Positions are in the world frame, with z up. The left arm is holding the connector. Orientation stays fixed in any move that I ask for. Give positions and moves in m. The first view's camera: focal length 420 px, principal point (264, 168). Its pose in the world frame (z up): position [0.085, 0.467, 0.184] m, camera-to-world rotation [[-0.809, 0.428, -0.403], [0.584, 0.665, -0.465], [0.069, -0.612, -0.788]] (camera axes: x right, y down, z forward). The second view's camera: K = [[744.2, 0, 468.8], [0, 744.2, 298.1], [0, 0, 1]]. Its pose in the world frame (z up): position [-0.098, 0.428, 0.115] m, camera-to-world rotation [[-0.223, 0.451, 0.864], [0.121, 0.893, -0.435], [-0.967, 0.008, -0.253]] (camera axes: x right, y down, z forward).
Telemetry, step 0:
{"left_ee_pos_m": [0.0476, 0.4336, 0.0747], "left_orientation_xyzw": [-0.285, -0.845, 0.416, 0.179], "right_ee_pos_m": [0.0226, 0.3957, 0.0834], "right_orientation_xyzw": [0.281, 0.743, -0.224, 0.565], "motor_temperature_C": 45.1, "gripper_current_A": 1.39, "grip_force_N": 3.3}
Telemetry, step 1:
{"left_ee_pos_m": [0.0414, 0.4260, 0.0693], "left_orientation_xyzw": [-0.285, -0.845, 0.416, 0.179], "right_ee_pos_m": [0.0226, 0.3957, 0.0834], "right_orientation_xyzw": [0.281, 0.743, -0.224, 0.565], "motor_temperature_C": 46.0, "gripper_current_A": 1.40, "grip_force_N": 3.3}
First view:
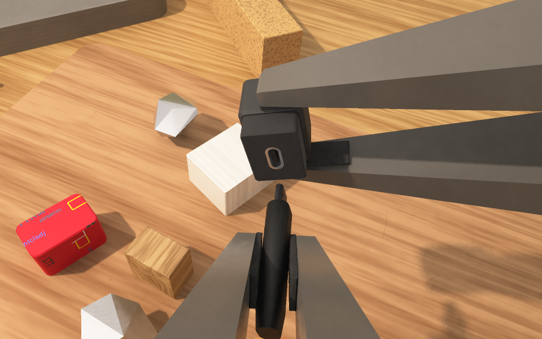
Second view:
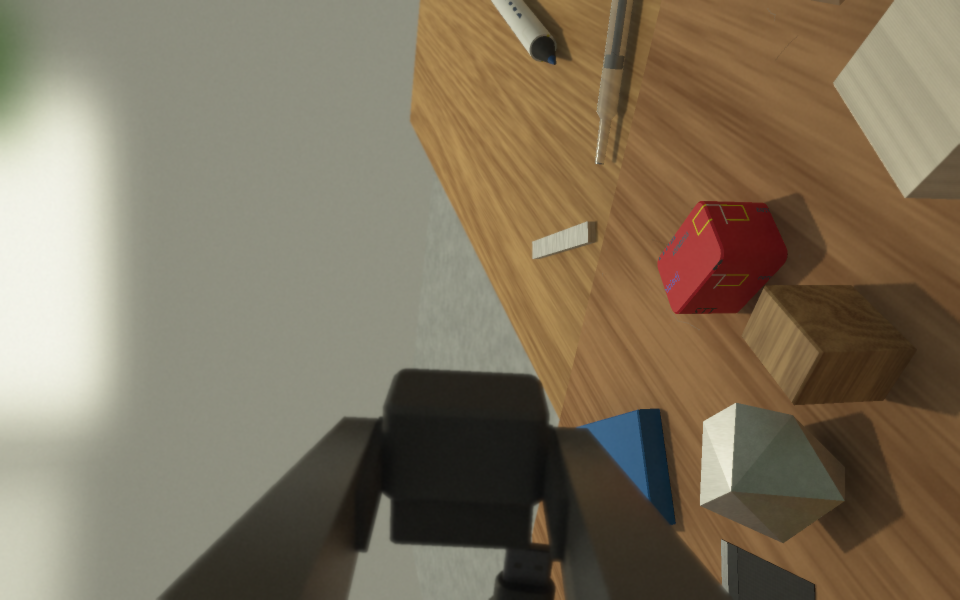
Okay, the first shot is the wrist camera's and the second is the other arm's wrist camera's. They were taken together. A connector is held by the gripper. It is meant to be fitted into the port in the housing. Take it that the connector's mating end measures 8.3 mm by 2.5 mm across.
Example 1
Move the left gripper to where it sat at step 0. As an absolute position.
[0.0476, 0.4336, 0.0747]
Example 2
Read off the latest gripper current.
1.40 A
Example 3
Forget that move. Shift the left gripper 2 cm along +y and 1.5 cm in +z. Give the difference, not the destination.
[0.0000, 0.0200, 0.0150]
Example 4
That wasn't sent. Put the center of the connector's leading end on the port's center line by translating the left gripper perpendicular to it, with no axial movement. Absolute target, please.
[0.0441, 0.4239, 0.0809]
